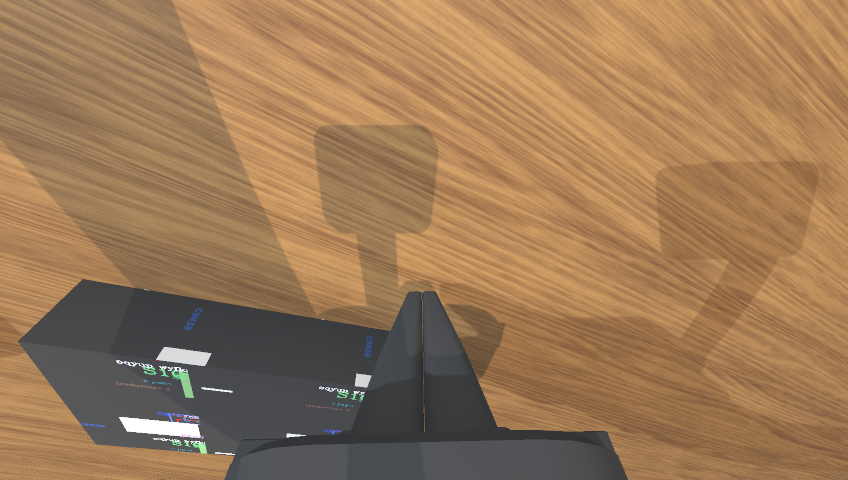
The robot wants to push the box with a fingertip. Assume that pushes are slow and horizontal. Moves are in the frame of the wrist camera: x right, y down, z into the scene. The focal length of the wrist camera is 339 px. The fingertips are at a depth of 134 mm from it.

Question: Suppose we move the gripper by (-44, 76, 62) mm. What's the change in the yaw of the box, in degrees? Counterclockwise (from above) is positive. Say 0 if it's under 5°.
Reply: -39

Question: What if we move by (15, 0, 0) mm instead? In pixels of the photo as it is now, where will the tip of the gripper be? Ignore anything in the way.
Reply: (461, 299)

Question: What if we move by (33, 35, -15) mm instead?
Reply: (516, 407)
